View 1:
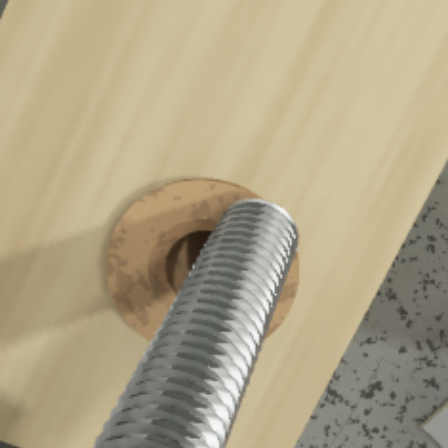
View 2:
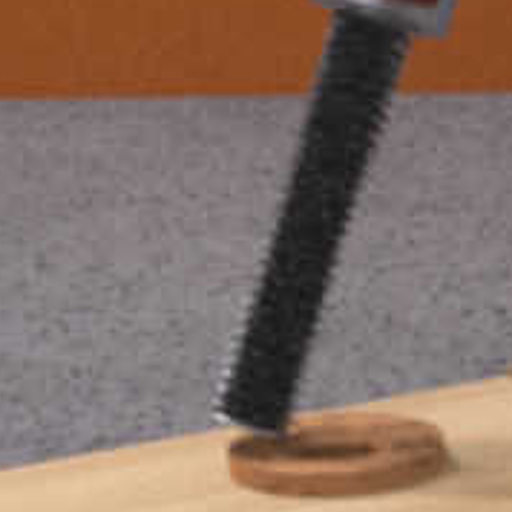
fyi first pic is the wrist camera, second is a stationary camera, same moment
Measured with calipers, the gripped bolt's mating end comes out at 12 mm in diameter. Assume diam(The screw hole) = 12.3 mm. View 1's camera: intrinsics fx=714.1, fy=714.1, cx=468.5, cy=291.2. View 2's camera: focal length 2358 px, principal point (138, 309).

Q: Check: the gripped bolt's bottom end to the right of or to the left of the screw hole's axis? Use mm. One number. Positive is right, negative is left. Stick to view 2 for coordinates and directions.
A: -11

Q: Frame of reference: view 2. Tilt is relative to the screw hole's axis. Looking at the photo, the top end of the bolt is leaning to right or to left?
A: right

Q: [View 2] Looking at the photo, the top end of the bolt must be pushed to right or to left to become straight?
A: left

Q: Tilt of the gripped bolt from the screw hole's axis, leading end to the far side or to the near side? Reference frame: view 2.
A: Near side
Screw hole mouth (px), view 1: (204, 272)
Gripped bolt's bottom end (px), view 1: (260, 230)
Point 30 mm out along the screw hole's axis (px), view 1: (161, 329)
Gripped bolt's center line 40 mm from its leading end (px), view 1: (170, 429)
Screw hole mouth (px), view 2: (335, 441)
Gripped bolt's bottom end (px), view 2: (248, 429)
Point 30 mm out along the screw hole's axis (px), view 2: (319, 211)
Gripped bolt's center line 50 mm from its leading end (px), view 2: (364, 56)
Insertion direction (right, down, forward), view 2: [0.08, 0.97, 0.21]
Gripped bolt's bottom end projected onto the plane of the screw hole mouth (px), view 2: (250, 447)
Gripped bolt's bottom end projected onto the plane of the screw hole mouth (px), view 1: (261, 228)
